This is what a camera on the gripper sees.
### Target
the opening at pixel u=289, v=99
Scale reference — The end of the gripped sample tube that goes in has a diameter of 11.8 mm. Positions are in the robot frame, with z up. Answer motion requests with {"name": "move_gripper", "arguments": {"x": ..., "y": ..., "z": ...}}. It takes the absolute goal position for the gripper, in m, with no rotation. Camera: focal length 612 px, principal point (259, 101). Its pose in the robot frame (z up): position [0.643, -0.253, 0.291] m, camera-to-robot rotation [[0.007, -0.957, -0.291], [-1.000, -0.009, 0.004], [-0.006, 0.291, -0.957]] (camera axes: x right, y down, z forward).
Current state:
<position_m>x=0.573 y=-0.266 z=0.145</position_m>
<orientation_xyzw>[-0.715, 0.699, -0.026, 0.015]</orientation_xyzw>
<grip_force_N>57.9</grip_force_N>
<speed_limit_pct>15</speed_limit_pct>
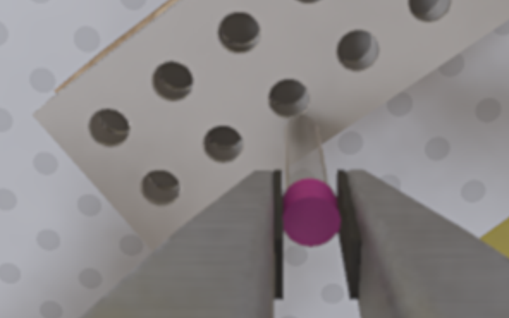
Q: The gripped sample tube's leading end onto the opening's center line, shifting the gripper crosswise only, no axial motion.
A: {"name": "move_gripper", "arguments": {"x": 0.584, "y": -0.262, "z": 0.145}}
